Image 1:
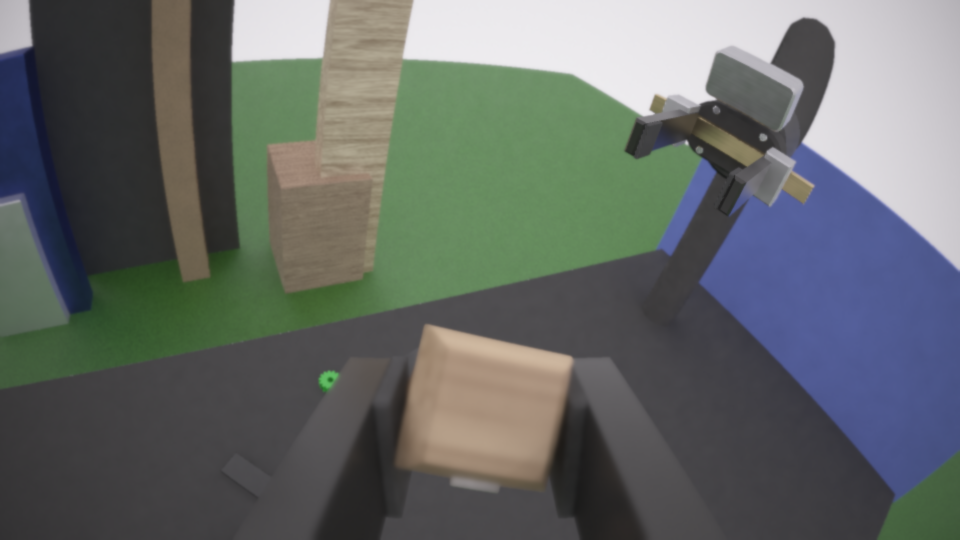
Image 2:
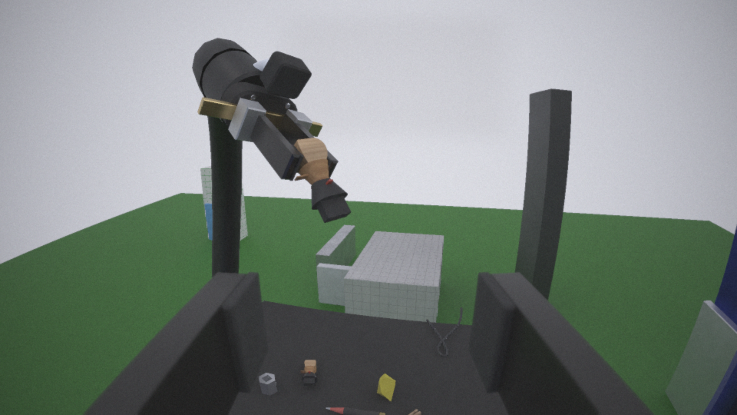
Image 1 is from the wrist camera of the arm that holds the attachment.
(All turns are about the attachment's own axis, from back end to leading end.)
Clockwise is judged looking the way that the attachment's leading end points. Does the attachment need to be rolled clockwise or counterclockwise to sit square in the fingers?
counterclockwise

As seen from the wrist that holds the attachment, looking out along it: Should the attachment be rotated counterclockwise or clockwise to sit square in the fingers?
counterclockwise

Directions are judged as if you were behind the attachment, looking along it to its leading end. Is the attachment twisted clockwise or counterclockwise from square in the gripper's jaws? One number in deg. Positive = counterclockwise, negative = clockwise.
-12

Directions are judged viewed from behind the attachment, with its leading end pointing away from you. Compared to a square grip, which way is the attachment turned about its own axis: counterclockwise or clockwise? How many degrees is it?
12° clockwise
